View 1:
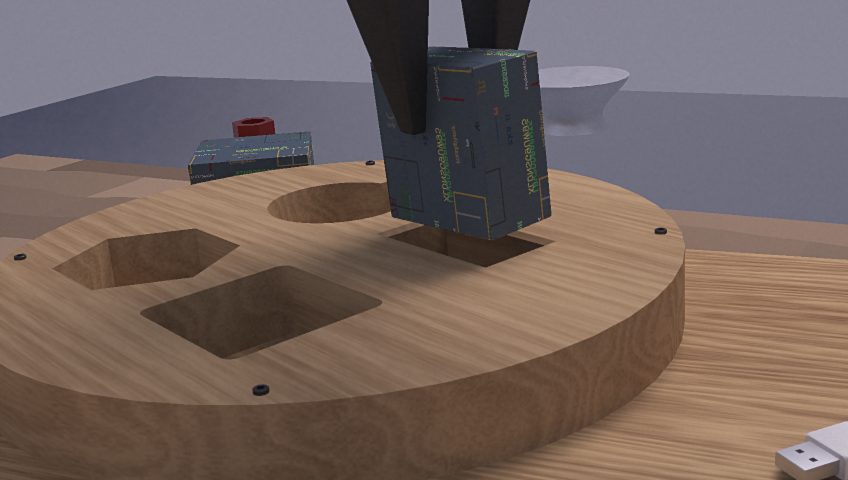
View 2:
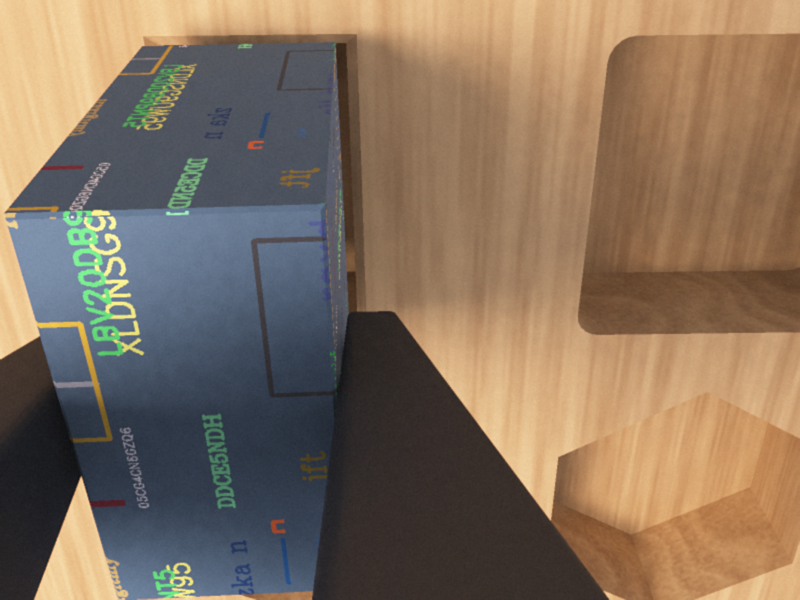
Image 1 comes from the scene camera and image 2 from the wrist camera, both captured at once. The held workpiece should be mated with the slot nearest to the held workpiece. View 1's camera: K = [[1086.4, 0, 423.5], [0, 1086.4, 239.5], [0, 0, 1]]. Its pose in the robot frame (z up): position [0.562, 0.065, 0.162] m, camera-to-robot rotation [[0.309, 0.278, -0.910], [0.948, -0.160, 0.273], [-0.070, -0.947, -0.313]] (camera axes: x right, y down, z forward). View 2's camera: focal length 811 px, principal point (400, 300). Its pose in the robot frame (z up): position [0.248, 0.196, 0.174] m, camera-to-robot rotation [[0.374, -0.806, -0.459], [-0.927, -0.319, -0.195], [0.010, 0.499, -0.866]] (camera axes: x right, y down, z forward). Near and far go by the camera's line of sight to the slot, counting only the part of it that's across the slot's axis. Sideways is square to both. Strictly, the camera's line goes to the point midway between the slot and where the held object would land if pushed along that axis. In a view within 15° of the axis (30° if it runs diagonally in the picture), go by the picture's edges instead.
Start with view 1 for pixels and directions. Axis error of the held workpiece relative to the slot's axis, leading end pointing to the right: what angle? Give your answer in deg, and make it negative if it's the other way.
3
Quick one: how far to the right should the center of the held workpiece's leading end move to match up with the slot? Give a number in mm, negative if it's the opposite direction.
-2.6
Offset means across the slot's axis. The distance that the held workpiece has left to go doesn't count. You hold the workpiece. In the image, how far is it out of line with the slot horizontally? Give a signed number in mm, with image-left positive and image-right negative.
-2.6 mm
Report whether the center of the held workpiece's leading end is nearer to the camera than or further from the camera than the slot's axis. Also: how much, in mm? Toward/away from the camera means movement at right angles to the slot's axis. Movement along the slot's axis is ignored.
2.7 mm nearer
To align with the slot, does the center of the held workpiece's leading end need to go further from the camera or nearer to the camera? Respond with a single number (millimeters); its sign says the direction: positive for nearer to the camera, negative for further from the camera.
-2.7
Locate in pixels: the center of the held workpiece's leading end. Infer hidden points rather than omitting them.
(469, 217)
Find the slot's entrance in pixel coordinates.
(463, 237)
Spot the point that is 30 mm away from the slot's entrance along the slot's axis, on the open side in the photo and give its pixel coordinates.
(459, 162)
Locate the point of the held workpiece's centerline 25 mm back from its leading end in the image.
(462, 154)
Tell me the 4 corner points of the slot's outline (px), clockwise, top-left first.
(383, 233), (445, 213), (549, 241), (485, 265)
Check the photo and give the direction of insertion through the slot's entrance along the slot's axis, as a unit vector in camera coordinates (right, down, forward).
[0.07, 0.95, 0.31]
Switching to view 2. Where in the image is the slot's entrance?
(266, 204)
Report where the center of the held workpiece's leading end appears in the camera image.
(257, 204)
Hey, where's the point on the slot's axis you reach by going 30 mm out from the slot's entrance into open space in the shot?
(241, 278)
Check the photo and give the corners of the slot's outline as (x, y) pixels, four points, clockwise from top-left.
(156, 47), (345, 45), (357, 333), (201, 335)
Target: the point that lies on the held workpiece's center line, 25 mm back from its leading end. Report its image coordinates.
(241, 273)
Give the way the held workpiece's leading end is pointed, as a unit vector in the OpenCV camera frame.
[-0.05, -0.53, 0.85]
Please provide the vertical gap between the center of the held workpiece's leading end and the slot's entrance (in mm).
8.9
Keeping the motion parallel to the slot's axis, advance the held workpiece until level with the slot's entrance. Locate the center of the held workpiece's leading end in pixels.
(264, 185)
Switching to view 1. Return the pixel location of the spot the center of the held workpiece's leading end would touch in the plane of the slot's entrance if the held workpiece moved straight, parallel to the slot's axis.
(470, 239)
